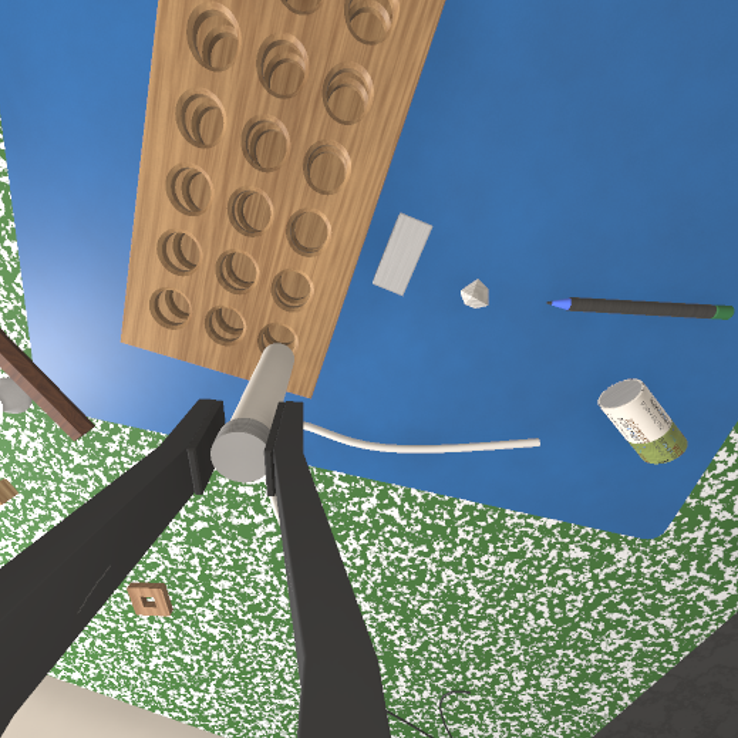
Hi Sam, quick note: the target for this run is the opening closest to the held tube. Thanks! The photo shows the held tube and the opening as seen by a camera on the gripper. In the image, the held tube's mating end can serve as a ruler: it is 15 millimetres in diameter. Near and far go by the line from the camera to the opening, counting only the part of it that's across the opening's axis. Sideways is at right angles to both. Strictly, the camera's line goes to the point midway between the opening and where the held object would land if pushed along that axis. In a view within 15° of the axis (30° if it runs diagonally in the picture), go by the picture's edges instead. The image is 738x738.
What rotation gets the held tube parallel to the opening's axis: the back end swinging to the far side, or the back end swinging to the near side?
near side
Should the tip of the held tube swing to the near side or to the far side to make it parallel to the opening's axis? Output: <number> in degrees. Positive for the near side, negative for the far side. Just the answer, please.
-3
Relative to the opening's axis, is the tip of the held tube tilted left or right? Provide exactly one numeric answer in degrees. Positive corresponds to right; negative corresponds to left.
0
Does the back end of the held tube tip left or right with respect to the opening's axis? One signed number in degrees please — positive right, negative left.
0
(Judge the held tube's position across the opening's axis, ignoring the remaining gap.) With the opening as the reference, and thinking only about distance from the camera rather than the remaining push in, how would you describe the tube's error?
Further from the camera than the target
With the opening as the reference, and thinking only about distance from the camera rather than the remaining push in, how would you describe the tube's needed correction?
Closer to the camera
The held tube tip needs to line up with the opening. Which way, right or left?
left
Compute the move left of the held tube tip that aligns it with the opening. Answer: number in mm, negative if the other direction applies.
2.8
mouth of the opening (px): [278, 342]
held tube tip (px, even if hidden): [278, 357]
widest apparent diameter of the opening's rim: 35 px
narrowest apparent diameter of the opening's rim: 32 px
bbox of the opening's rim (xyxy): [261, 325, 294, 358]
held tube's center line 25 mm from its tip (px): [270, 379]
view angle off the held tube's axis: 22°
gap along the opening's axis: 6.7 mm
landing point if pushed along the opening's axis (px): [280, 353]
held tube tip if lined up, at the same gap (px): [276, 346]
